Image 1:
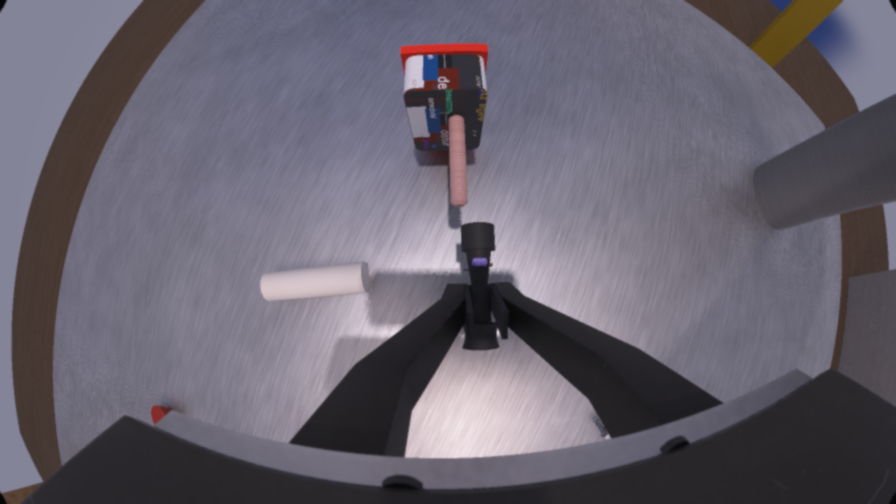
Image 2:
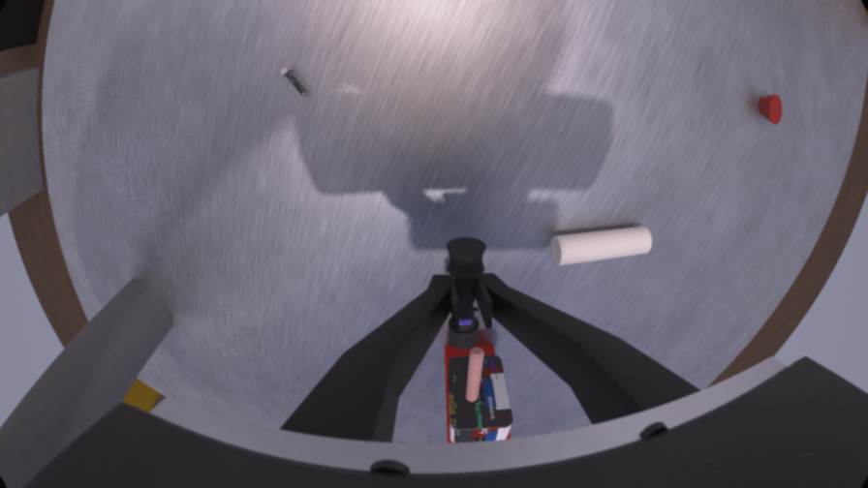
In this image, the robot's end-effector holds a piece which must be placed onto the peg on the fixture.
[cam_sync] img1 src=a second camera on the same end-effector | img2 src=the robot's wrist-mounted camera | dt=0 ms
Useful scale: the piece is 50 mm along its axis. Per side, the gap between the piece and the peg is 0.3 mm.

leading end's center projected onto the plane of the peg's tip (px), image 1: (476, 205)
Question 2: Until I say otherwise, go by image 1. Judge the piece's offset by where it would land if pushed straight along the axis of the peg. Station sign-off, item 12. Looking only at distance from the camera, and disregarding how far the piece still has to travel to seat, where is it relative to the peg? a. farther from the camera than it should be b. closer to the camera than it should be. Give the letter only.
a
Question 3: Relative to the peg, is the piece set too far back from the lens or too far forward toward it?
Too far back from the lens, 1 mm.
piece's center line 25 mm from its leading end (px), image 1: (479, 285)
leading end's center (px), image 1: (477, 225)
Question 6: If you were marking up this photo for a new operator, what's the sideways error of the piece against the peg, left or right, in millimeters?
Right, 7 mm
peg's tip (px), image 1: (459, 205)
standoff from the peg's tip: 0.9 cm
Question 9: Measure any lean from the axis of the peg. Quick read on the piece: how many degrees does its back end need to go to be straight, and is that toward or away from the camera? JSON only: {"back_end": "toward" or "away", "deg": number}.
{"back_end": "toward", "deg": 1.8}
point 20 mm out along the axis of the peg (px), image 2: (480, 322)
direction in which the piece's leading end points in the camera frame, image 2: [0.03, 0.89, 0.46]
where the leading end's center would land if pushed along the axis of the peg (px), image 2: (462, 350)
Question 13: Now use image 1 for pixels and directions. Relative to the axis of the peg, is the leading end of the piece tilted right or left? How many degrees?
0.0°
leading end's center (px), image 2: (463, 339)
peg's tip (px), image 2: (477, 351)
